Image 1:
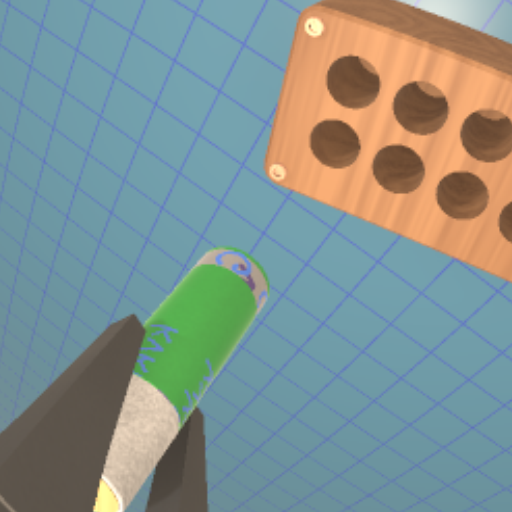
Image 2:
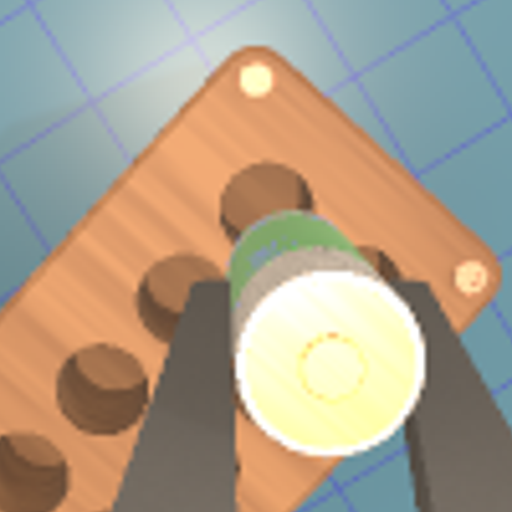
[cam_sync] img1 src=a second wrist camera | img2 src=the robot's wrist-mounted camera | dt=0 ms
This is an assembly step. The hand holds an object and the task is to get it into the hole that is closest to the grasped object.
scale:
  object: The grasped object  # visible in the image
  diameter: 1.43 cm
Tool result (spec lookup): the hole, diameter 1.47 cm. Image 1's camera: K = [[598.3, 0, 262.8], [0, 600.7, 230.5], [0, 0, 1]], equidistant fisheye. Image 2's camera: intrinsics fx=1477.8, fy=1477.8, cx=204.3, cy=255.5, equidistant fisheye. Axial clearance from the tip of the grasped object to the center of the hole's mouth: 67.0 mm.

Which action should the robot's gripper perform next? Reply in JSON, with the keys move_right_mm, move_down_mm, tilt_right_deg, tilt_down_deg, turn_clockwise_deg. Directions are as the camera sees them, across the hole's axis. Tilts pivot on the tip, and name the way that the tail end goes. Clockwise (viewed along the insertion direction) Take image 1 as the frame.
{"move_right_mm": -1.0, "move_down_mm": 0.5, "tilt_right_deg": 0, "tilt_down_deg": 0, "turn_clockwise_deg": 0}
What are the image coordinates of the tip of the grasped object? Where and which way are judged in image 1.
(235, 278)
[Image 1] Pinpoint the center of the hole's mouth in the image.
(334, 144)
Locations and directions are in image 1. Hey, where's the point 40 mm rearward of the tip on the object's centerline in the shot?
(116, 432)
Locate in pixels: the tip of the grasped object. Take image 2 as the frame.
(292, 275)
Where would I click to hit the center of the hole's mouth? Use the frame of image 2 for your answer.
(267, 210)
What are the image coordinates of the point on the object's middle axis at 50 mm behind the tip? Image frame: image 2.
(331, 365)
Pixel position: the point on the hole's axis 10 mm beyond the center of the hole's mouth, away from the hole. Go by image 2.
(269, 216)
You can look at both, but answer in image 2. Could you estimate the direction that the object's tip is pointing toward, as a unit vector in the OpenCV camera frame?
[0.00, -0.12, 0.99]
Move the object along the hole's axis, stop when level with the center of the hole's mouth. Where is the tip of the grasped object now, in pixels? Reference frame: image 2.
(266, 217)
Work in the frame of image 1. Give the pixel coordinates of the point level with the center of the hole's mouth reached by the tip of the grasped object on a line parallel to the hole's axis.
(338, 143)
